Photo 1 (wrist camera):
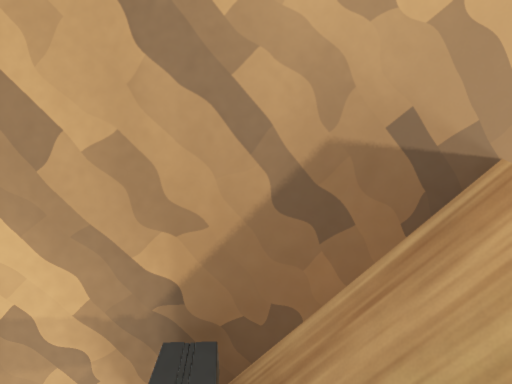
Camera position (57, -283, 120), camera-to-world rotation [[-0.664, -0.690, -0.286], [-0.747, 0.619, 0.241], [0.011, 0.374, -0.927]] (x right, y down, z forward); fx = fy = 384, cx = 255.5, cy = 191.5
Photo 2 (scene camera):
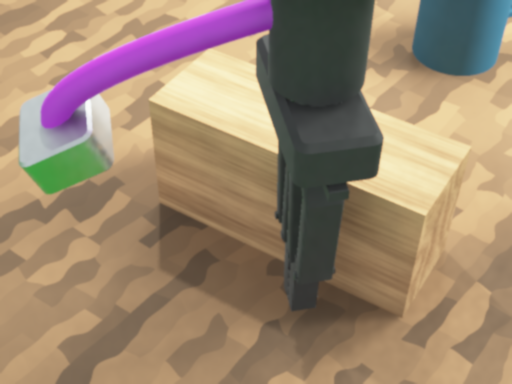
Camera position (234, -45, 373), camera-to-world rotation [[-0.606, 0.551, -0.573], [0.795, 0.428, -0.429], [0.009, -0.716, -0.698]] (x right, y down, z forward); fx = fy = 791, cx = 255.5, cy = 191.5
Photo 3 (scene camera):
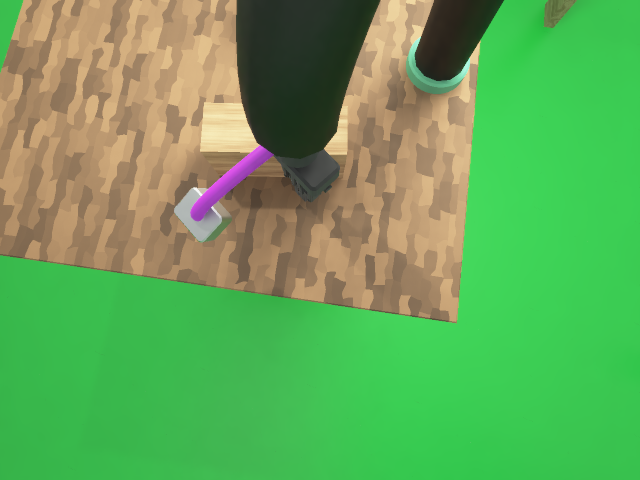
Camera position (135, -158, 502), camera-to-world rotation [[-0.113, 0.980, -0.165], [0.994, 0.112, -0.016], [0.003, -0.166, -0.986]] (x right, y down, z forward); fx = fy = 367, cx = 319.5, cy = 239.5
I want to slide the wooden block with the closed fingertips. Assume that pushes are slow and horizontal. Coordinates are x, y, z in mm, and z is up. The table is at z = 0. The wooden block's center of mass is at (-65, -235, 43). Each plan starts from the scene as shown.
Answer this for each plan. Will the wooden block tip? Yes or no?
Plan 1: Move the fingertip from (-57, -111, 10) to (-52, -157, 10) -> No
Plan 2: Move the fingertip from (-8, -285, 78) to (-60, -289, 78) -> No
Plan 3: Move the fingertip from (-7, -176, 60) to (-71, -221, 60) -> No
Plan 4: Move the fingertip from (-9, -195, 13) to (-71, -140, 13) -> No
